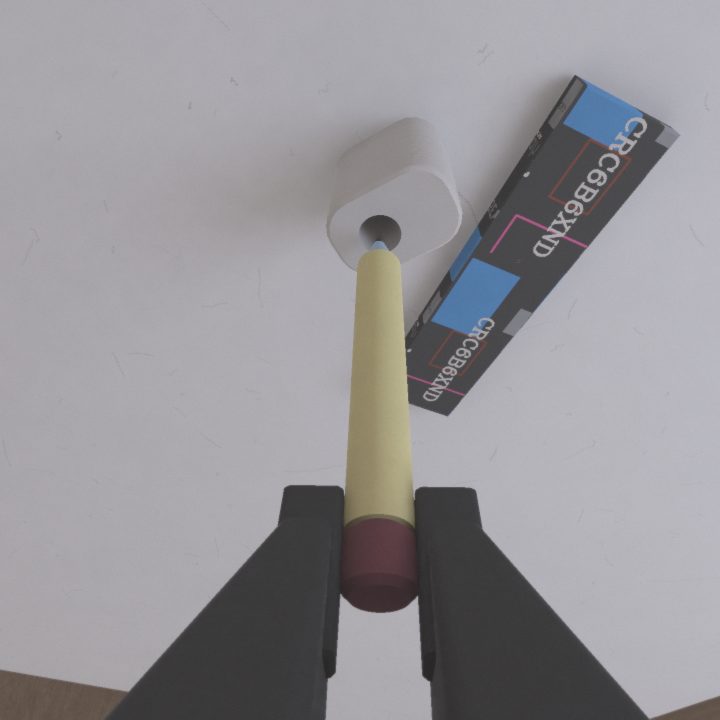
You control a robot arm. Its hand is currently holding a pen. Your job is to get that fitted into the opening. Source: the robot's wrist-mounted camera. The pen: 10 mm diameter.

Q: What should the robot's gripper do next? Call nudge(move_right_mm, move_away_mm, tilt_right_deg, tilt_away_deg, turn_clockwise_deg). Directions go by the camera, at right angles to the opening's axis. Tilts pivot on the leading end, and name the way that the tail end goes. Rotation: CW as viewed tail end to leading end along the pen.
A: nudge(0.3, -0.2, 0, 0, 0)
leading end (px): [378, 239]
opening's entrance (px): [379, 234]
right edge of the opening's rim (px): [401, 234]
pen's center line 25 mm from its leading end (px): [378, 298]
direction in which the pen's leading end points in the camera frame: [0.03, -0.67, 0.74]
